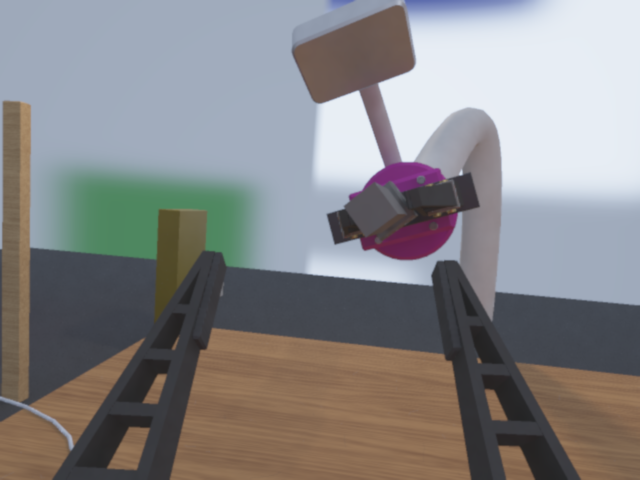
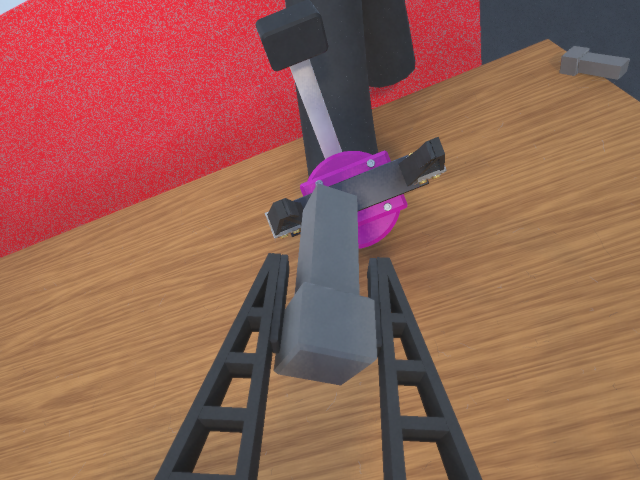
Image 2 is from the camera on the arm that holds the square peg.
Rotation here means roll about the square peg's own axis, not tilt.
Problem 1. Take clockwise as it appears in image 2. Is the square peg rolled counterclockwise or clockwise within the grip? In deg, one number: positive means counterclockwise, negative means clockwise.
-21.2
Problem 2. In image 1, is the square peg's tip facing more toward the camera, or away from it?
Toward
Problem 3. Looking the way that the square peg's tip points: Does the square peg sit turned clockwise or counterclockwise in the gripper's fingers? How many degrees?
Clockwise, 21.2 degrees
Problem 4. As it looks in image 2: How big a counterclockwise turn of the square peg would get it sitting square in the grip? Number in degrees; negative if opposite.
21.2
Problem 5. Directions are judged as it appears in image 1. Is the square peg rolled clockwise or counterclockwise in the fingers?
Counterclockwise
